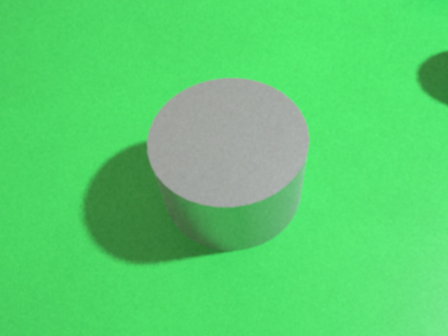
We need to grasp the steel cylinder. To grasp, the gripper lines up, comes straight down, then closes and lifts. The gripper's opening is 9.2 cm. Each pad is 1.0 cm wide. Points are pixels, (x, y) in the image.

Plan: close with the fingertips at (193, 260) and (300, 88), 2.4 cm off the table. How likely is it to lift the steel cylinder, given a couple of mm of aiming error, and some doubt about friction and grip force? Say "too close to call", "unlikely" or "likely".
likely
